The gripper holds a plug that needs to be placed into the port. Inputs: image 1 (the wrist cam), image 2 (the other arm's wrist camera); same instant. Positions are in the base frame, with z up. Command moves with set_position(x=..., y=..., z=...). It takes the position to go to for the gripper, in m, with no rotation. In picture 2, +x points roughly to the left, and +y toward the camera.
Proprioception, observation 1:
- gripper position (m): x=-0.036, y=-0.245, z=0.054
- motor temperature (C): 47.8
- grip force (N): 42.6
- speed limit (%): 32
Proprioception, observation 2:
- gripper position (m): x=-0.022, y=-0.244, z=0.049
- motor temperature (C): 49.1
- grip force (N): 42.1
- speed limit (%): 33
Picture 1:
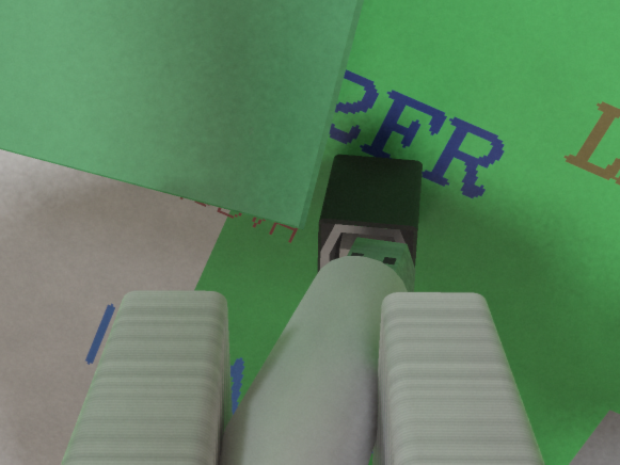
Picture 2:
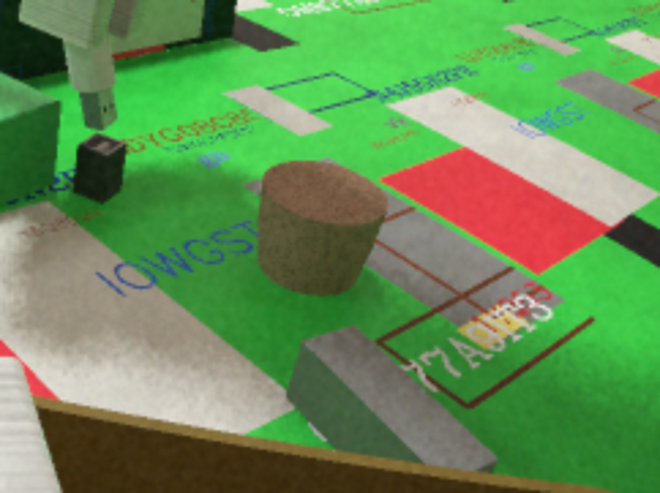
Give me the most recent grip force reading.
42.1 N
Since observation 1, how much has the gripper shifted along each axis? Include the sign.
x=0.014, y=0.001, z=-0.005
